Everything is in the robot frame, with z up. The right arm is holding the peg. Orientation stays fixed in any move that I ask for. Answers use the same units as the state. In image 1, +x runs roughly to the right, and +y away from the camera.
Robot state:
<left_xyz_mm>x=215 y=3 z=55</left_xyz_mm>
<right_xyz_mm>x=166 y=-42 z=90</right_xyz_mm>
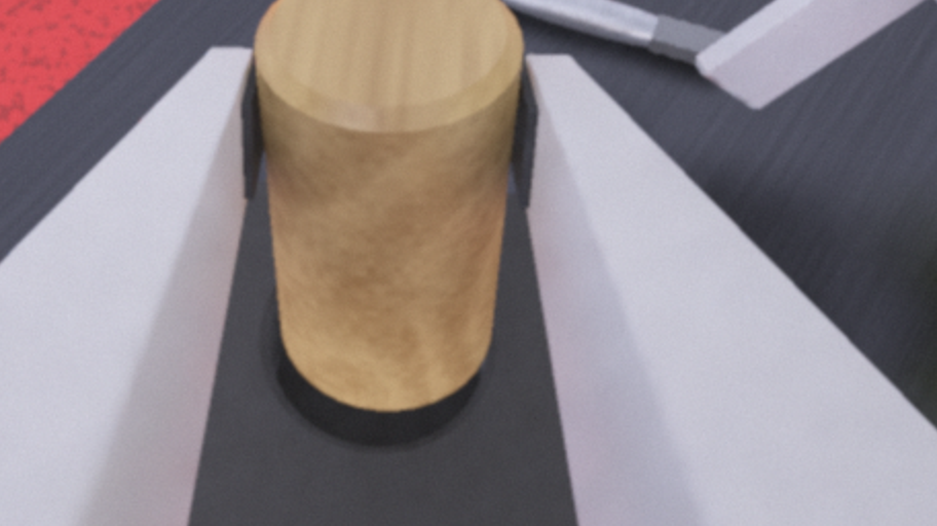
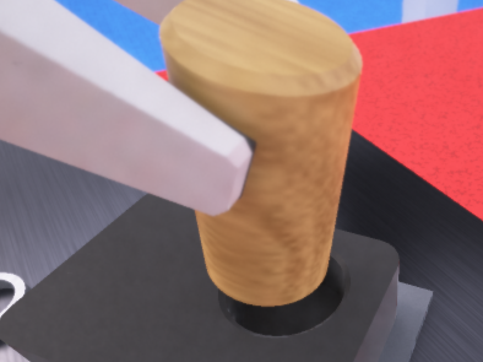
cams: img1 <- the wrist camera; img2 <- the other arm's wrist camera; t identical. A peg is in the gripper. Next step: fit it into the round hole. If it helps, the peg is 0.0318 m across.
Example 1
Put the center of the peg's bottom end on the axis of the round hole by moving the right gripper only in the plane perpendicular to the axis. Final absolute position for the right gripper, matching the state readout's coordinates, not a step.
x=165 y=-40 z=90
